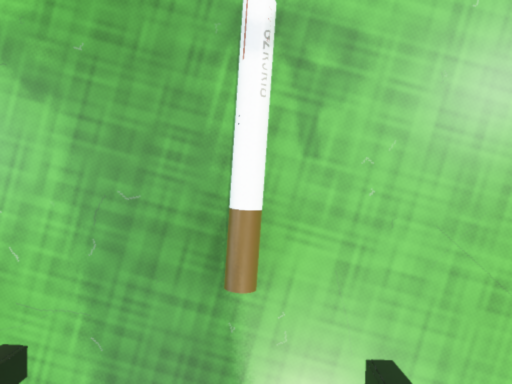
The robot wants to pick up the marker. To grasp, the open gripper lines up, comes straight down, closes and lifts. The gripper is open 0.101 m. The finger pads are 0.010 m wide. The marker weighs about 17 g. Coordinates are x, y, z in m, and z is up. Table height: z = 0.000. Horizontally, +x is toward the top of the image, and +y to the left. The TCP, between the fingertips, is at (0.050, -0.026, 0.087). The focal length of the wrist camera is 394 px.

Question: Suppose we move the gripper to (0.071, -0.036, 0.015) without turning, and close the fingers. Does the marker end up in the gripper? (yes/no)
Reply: no

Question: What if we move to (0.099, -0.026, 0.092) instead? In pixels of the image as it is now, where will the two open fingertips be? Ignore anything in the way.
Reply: (13, 198) and (371, 210)

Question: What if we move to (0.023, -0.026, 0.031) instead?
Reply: (104, 361) and (332, 370)

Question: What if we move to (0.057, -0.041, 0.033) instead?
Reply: (137, 286) and (369, 295)

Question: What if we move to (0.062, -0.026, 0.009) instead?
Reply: (121, 264) and (325, 271)

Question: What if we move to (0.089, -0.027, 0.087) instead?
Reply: (28, 232) and (369, 244)

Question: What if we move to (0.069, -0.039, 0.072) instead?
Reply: (93, 285) and (396, 296)

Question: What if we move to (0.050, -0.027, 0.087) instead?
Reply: (33, 360) and (370, 375)

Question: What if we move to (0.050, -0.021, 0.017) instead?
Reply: (106, 292) and (317, 300)
